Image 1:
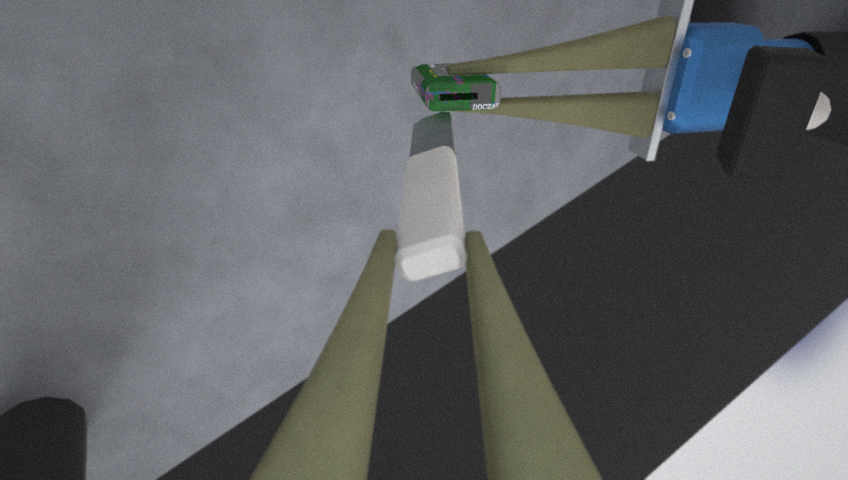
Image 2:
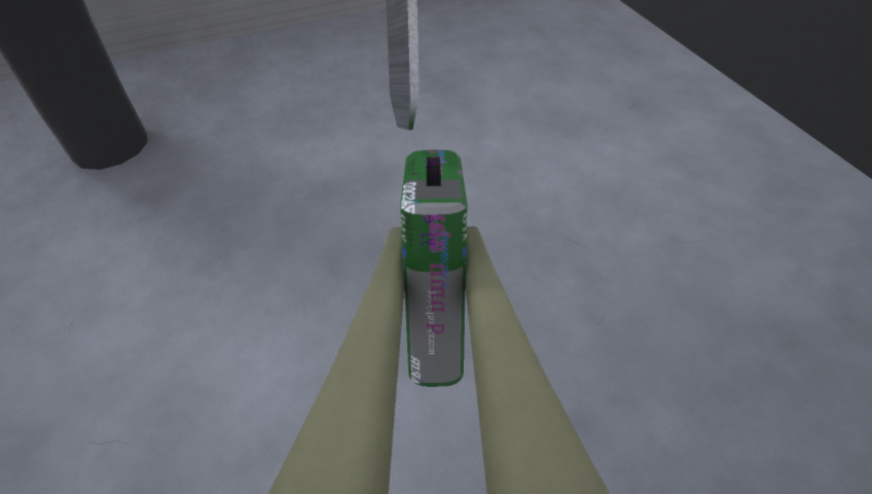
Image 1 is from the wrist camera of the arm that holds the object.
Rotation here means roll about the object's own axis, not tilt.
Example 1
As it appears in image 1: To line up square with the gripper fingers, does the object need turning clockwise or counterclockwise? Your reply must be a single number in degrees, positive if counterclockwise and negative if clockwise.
-20
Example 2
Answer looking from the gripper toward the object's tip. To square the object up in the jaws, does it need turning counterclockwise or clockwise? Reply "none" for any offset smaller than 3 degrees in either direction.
clockwise
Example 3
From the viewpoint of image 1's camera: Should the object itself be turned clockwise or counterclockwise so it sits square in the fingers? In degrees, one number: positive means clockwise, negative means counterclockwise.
20
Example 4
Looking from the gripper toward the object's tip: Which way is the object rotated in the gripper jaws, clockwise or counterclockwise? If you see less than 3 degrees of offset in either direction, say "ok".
counterclockwise
